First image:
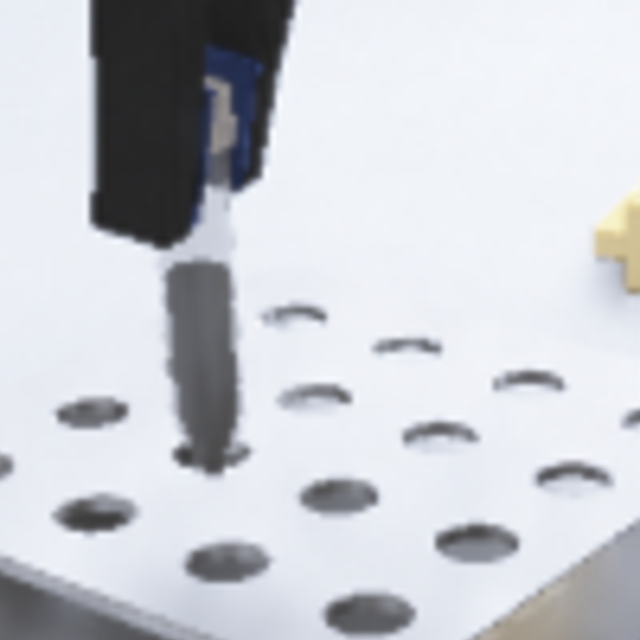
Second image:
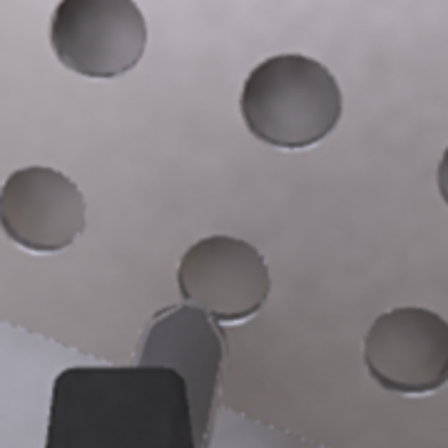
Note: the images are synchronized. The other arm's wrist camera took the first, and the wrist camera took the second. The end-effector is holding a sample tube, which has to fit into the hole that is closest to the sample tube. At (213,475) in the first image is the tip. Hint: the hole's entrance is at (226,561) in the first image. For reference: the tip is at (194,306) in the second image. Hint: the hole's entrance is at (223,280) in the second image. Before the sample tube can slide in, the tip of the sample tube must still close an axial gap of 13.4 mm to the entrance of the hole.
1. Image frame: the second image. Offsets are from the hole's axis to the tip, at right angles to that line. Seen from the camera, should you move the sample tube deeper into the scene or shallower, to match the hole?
Deeper
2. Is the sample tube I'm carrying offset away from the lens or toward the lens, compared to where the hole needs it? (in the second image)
It's offset toward the lens.
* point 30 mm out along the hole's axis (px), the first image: (215,383)
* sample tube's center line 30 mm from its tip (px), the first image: (198,292)
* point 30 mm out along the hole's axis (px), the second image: (196,389)
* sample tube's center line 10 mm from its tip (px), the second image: (184,346)
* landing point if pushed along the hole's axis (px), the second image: (206,264)
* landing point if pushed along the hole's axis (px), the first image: (218,552)
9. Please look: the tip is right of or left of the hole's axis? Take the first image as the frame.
left
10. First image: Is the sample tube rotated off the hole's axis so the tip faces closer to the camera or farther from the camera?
farther
